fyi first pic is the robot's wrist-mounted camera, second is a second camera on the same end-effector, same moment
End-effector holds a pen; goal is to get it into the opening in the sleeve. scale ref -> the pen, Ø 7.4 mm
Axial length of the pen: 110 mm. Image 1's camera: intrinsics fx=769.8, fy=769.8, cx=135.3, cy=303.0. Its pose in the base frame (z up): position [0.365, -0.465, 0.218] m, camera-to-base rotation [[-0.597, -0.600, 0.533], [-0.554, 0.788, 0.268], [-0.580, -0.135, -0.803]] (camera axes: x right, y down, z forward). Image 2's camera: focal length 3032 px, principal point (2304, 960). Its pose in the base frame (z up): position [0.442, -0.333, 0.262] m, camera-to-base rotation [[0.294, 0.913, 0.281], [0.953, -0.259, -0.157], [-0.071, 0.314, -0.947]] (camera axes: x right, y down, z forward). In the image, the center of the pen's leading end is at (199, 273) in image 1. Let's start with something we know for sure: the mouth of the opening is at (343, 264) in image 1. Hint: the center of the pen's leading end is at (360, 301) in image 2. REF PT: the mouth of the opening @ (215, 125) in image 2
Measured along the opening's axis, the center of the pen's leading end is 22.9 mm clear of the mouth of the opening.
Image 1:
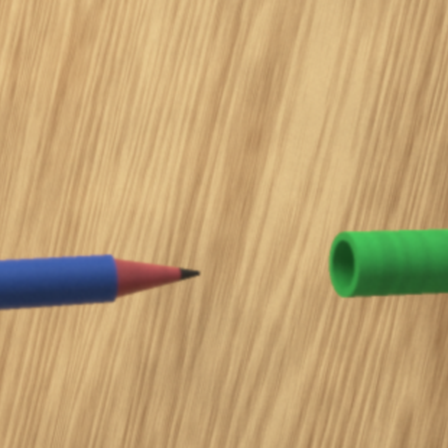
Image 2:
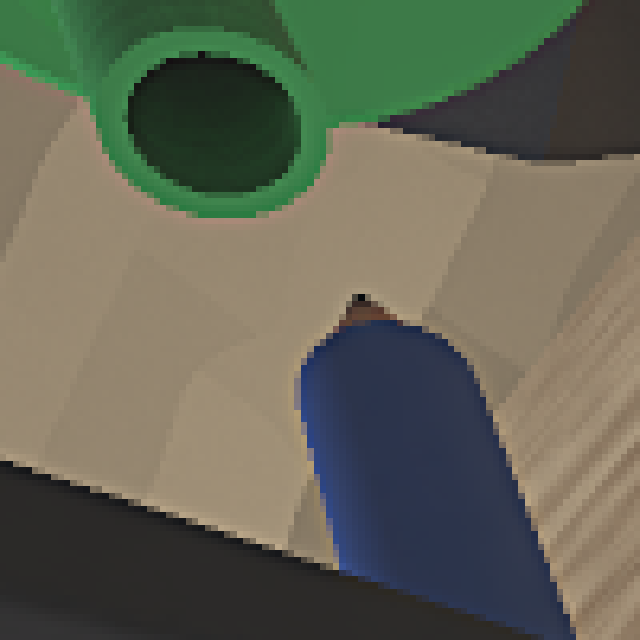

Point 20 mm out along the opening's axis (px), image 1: (223, 268)
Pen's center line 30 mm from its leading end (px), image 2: (428, 516)
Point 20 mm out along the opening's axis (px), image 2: (273, 258)
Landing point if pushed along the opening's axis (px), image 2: (287, 147)
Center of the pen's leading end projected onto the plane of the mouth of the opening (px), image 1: (333, 268)

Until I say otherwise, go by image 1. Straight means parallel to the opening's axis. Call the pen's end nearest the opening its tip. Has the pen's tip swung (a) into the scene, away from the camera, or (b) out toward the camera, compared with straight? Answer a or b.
a

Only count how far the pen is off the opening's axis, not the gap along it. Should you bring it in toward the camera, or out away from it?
In toward the camera

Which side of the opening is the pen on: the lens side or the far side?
the far side

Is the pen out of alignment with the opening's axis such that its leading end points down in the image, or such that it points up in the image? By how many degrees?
Up, 1 degree
